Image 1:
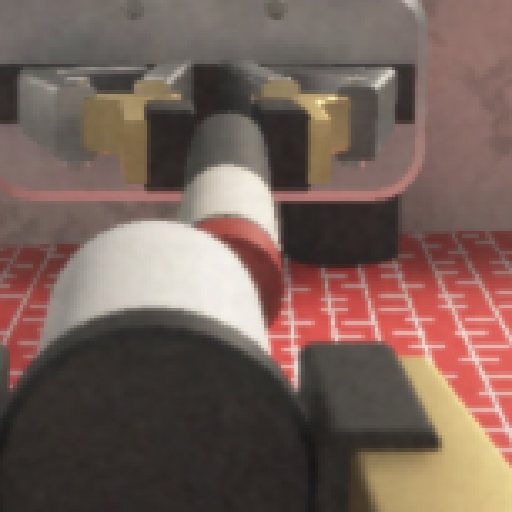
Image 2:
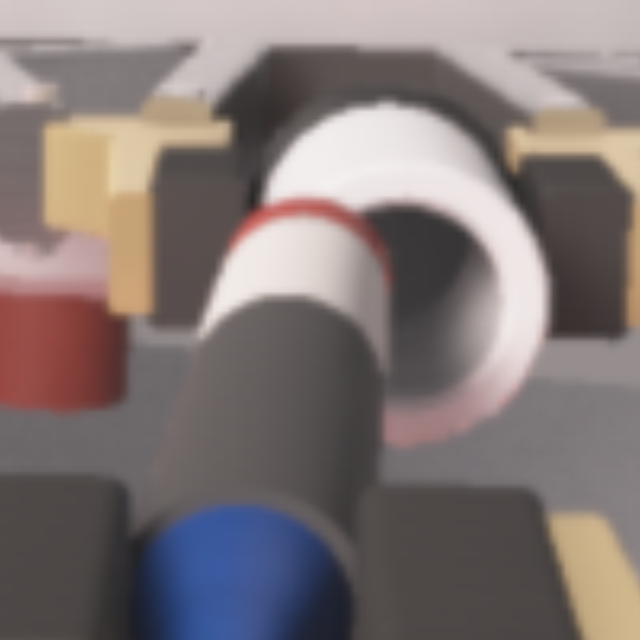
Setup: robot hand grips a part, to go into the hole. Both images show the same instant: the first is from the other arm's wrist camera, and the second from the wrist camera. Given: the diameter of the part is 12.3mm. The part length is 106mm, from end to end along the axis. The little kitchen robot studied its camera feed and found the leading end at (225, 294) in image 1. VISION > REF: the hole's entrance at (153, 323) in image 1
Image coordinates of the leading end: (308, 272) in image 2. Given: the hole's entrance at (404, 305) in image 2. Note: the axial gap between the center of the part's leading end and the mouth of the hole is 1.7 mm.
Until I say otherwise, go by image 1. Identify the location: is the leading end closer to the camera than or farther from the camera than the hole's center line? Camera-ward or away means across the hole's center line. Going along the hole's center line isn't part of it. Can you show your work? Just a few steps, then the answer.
Leading end at (225, 294), hole at (153, 323)
Gap along the axis ≈ 1.7 mm
Pushed straight in, it lands at (226, 298)
Its miss has a component of 18.6 px closer to the camera
Scale that way ≈ 9.23 px/mm
Offset = 18.6 / 9.23 = 2.0 mm
Answer: Closer

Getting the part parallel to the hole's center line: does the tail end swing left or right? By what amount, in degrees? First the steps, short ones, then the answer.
Leading end at (225, 294)
50 mm back along its center line: (227, 195)
If it were straight, that would be at (208, 194)
The difference has a component of 18.6 px right
At about 7.22 px/mm, that's 18.6 / 7.22 = 2.6 mm
Its tail end leans asin(2.6 / 50) = 3° that way, so its leading end points left
Answer: Left, 3 degrees

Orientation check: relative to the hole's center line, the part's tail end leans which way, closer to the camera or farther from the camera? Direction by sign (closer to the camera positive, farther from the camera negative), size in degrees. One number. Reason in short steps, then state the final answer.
Leading end at (225, 294)
50 mm back along its center line: (227, 195)
If it were straight, that would be at (208, 194)
The difference has a component of 2.9 px farther from the camera
At about 7.05 px/mm, that's 2.9 / 7.05 = 0.4 mm
Its tail end leans asin(0.4 / 50) = 0° that way
Answer: 0
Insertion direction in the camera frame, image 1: [0.00, 0.23, -0.97]
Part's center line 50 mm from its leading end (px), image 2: (277, 428)
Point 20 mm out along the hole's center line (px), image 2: (419, 360)
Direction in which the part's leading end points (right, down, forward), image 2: [0.05, -0.20, 0.98]
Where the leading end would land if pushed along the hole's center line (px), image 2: (308, 268)

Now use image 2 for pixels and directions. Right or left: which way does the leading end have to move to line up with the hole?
Right
